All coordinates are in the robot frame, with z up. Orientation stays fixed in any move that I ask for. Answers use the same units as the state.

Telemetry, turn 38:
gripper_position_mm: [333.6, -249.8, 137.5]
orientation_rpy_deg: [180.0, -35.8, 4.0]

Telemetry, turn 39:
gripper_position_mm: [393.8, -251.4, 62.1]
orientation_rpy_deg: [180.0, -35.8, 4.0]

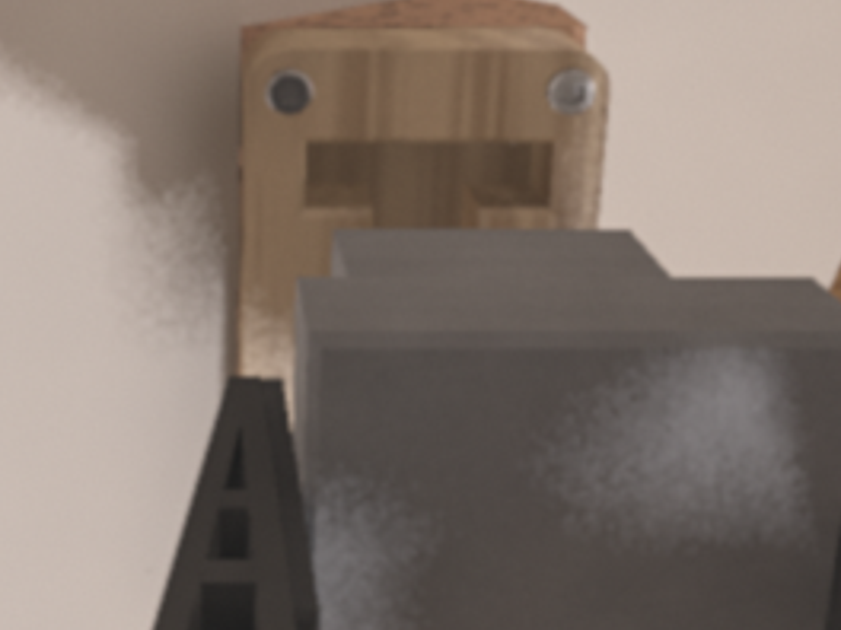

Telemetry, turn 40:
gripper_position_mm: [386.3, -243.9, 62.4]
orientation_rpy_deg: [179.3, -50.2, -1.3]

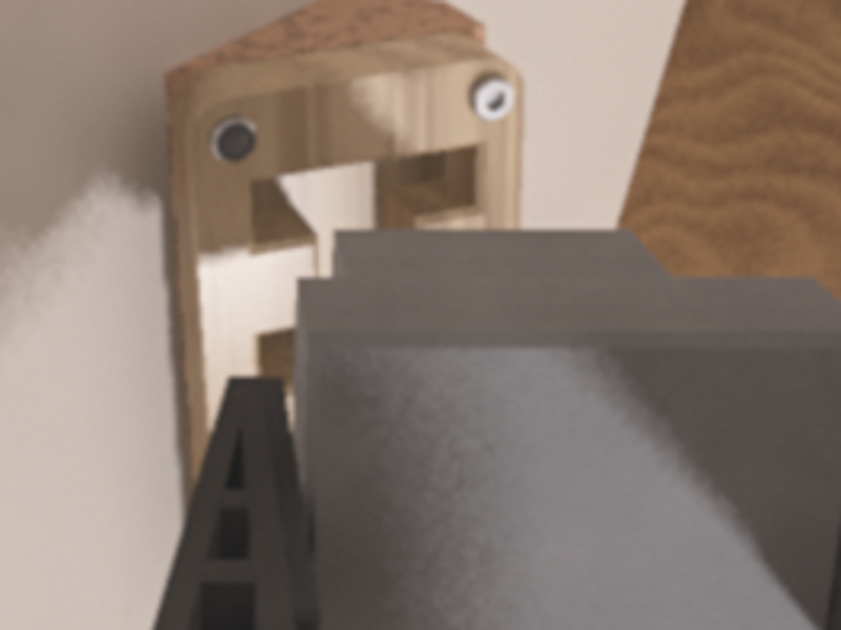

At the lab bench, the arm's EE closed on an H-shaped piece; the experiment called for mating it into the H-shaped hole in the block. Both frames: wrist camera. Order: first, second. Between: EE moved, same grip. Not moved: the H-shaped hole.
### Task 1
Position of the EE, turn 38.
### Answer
[333.6, -249.8, 137.5]
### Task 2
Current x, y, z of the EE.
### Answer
[386.3, -243.9, 62.4]
